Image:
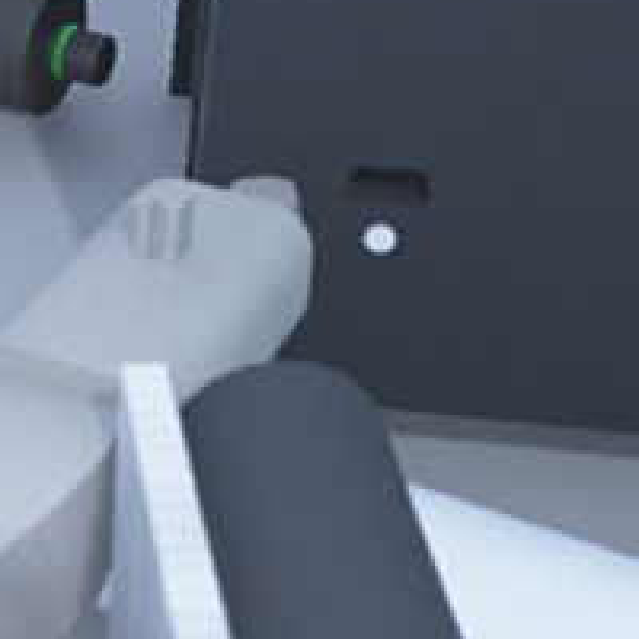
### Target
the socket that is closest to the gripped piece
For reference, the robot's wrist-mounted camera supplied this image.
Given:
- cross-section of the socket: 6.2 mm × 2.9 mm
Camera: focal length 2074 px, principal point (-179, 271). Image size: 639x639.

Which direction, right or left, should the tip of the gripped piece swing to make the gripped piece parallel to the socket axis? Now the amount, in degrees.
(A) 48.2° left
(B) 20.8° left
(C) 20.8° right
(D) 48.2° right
B

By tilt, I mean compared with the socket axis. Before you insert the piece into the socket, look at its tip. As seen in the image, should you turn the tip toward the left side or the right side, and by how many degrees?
The left side, 20.8 degrees

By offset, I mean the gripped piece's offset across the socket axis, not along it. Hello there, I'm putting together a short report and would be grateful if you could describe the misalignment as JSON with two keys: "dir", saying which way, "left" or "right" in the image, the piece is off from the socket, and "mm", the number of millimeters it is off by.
{"dir": "left", "mm": 8}

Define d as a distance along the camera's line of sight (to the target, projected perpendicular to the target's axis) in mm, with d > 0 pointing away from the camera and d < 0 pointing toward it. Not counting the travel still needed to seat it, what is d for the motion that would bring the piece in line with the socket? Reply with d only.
1
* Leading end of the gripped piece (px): (279, 185)
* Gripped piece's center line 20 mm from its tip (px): (168, 311)
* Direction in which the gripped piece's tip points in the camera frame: [0.52, -0.44, 0.73]
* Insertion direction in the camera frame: [0.18, -0.51, 0.84]
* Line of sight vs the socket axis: 28.6°
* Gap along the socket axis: 2 mm
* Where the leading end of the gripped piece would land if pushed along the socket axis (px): (279, 175)
